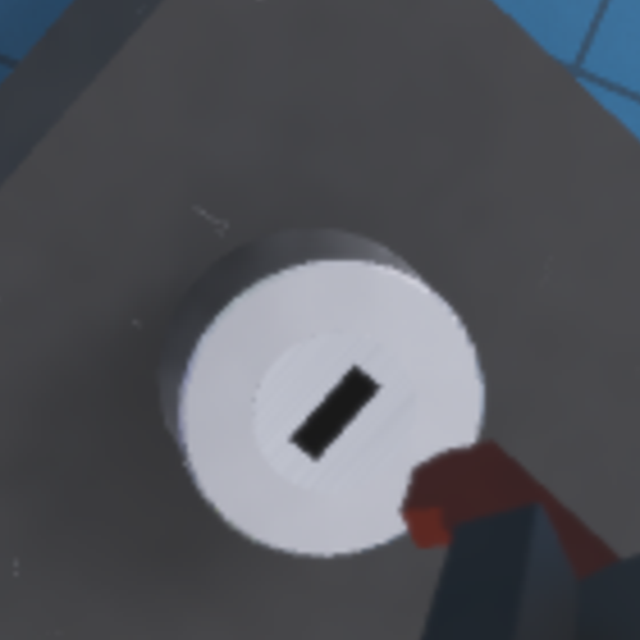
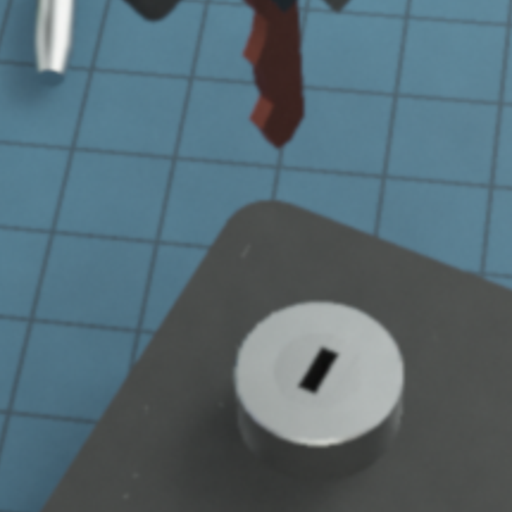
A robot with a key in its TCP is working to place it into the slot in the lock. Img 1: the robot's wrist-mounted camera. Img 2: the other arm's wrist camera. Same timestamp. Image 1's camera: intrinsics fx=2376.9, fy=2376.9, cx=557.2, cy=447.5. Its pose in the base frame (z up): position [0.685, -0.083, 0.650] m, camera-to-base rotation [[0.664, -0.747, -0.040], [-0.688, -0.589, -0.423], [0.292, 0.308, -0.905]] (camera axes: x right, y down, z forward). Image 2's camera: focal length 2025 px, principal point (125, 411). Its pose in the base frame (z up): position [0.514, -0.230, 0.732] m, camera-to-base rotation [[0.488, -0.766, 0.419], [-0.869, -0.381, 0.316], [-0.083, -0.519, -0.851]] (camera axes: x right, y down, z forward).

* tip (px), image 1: (436, 477)
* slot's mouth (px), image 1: (335, 412)
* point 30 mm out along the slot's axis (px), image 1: (420, 533)
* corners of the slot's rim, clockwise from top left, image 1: (354, 363), (382, 386), (315, 462), (287, 439)
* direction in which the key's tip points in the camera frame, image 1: [-0.28, -0.24, 0.93]
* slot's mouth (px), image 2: (318, 370)
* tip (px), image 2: (277, 140)
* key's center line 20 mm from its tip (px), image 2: (270, 36)
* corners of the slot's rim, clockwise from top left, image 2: (321, 345), (340, 353), (315, 395), (296, 387)
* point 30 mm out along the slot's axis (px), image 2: (318, 258)
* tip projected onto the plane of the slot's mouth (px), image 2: (283, 323)
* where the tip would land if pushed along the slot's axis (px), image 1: (299, 299)
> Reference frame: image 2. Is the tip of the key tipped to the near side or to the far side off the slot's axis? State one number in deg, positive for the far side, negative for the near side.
-4
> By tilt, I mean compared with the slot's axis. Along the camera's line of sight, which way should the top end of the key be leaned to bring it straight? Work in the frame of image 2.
Toward the camera
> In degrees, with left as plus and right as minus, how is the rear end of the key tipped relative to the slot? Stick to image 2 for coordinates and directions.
+2°
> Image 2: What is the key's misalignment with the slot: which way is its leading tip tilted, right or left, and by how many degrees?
Right, 2 degrees
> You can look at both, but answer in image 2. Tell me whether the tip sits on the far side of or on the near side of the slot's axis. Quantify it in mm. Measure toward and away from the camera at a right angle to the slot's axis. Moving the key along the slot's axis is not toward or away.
far side, 9 mm
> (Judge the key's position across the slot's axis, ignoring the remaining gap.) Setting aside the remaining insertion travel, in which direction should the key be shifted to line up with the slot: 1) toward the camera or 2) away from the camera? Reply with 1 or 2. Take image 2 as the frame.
1
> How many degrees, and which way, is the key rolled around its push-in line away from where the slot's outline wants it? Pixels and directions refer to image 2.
21° clockwise.
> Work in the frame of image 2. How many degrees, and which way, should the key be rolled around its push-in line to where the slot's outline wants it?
21° counterclockwise.
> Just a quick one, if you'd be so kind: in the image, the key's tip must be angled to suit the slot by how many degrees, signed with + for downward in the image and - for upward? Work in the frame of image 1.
-4°
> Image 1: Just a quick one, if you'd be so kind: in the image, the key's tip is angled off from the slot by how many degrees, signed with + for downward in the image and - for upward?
+4°
